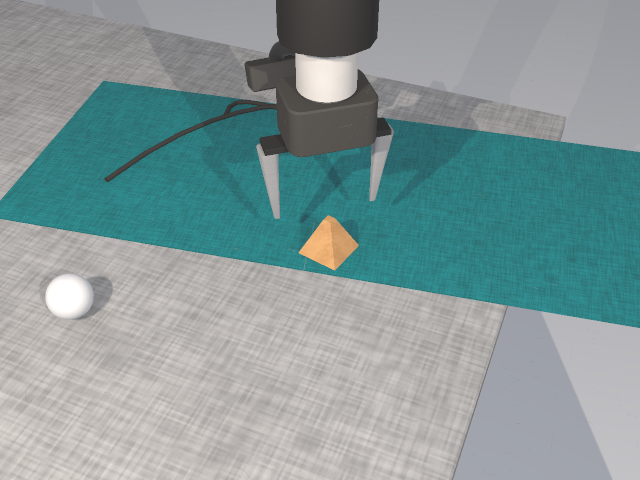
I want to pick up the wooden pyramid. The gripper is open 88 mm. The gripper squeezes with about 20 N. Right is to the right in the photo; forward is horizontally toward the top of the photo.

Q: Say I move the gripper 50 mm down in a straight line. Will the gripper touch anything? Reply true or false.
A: true
